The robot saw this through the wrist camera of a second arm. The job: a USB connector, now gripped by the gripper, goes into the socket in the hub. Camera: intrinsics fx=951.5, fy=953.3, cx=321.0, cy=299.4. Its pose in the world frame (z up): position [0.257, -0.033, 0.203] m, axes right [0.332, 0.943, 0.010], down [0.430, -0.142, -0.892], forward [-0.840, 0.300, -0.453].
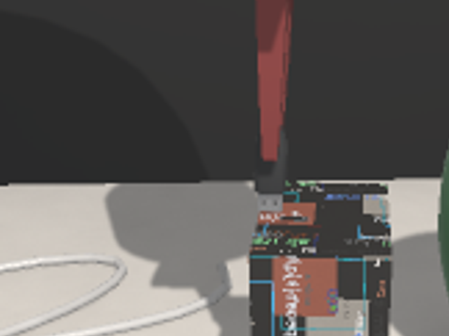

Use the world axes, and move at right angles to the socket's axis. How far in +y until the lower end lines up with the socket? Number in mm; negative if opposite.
6
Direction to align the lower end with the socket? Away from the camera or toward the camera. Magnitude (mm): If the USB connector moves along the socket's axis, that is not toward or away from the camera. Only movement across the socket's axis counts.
Unclear from this view: somewhere between 13 mm toward and 2 mm toward. A closer look or another angle would help.
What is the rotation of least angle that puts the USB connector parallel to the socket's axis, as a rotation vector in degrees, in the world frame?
[1, -3, 0]
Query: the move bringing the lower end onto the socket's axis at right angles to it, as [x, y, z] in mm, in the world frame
[8.7, 5.8, 0.0]
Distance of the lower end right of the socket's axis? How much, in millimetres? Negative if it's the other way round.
-8
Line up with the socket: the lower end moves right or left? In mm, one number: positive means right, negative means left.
8
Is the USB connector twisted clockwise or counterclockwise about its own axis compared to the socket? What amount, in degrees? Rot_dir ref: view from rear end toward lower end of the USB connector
Can't tell exactly from this view: somewhere between 32° clockwise and 20° counterclockwise. A closer look or another angle would help.
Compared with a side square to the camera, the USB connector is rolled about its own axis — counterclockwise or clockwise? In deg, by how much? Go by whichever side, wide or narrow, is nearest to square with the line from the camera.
Can't tell exactly from this view: somewhere between 45° clockwise and 6° counterclockwise. I'd look again from closer, or from another side.
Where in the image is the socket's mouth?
[294, 219]
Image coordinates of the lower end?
[269, 210]
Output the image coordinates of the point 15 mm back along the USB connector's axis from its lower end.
[270, 167]
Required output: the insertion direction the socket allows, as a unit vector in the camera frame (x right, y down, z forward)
[-0.01, 0.89, 0.45]
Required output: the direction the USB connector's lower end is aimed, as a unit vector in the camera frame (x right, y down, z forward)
[-0.05, 0.87, 0.49]
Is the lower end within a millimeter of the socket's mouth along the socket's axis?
Yes
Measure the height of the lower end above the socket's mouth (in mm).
0 mm
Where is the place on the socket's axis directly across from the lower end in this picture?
[294, 218]
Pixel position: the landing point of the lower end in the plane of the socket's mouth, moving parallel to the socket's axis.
[269, 211]
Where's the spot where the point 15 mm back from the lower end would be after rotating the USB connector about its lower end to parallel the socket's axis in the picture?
[269, 167]
